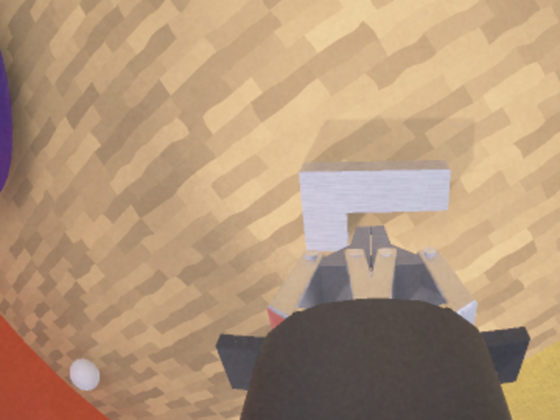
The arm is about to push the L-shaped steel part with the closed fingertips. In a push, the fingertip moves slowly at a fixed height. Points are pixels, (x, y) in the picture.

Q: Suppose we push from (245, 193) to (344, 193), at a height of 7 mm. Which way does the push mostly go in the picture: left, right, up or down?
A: right

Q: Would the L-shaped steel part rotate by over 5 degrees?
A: No
